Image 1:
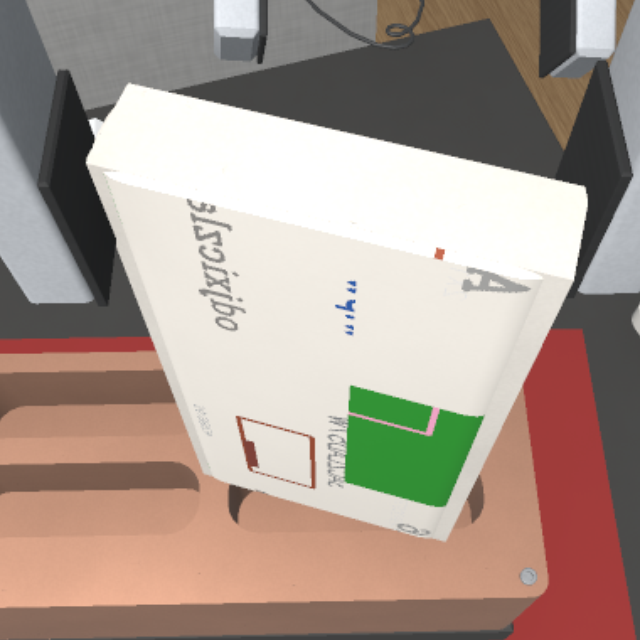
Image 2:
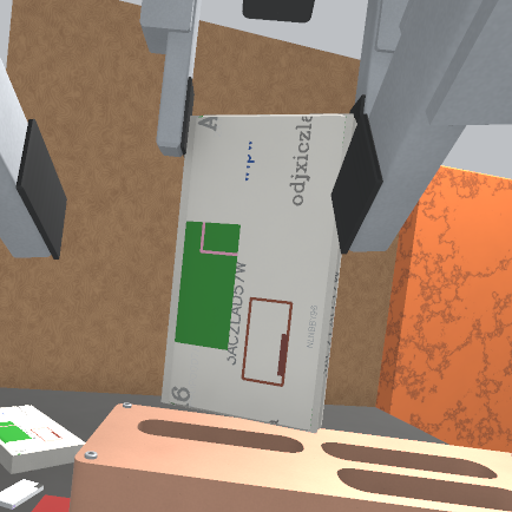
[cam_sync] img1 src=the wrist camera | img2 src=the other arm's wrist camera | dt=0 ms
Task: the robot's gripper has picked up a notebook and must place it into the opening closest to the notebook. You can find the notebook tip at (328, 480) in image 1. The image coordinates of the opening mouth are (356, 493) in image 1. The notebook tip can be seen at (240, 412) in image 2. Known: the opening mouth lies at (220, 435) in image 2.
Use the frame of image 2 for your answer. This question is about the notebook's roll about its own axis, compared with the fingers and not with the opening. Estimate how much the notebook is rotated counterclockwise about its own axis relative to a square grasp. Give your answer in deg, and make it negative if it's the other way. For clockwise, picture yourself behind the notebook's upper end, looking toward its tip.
-17.0

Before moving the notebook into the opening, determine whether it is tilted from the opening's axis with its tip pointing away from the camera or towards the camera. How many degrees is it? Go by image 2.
0.6 deg away

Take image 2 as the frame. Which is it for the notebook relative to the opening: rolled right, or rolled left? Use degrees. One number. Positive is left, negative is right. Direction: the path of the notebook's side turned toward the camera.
17.0

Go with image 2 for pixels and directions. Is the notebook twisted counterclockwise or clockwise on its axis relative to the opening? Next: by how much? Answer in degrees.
17.0 deg clockwise

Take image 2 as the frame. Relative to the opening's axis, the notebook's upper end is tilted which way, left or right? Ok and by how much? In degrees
0.9 deg left
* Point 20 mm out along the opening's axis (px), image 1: (357, 470)
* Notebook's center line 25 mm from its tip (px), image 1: (329, 446)
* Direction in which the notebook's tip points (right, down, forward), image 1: [-0.01, 0.45, 0.89]
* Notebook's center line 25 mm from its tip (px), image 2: (246, 356)
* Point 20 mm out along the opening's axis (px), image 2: (225, 390)
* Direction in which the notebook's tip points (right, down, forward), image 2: [-0.10, 0.99, 0.06]
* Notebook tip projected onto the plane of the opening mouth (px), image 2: (237, 437)
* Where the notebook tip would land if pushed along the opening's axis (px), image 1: (329, 492)
